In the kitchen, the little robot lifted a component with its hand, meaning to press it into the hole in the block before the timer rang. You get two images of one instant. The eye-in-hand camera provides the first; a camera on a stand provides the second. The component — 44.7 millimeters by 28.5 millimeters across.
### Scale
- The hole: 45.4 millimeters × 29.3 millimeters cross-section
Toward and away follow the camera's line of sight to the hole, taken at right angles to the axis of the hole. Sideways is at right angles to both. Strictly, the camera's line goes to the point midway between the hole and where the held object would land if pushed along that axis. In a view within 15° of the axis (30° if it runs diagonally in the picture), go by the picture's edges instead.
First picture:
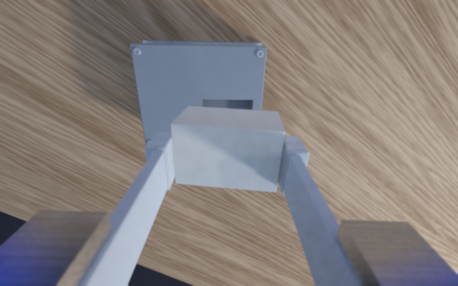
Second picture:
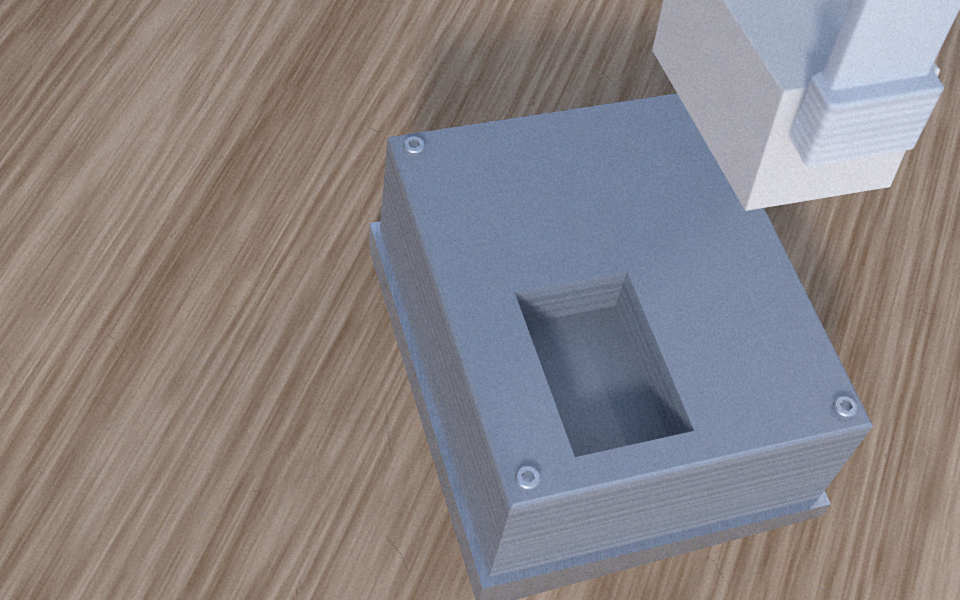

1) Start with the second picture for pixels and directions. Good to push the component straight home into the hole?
No. Swing the component's rear end 5° right and 6° toward the camera, pivoting on its leading end. Move the component 12.8 mm left and 9.9 mm toward the camera. Then slide it straight in.

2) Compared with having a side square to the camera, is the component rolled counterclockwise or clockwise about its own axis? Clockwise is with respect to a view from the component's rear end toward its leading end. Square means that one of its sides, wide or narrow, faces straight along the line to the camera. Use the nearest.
Counterclockwise
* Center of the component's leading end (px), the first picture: (231, 134)
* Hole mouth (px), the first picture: (226, 115)
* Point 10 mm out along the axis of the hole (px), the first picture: (227, 119)
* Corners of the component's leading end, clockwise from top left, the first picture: (188, 105), (277, 111), (271, 161), (190, 155)
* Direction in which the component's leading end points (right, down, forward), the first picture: [0.10, -0.42, 0.90]
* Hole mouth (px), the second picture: (602, 360)
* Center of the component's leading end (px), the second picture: (766, 116)
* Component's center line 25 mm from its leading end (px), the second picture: (800, 6)
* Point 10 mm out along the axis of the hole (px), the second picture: (610, 337)
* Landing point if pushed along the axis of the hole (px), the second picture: (665, 348)
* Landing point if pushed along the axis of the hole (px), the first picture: (227, 97)

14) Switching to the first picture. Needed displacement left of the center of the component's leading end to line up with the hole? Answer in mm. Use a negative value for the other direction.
+1.9

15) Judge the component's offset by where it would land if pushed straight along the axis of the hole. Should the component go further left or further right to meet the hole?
left
